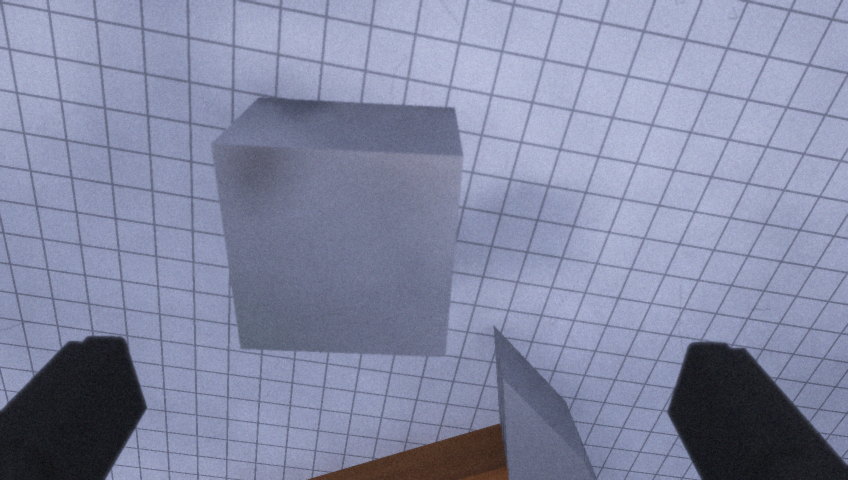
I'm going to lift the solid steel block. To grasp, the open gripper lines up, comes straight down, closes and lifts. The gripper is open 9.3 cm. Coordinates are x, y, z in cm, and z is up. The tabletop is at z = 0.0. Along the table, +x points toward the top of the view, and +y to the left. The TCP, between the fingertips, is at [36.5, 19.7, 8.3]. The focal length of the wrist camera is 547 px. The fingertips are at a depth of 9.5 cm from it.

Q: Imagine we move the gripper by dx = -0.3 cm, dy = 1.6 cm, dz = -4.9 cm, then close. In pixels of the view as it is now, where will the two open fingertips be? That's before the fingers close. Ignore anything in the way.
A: [165, 247] and [531, 251]

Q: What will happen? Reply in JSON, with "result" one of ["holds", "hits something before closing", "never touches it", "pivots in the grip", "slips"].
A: {"result": "holds"}
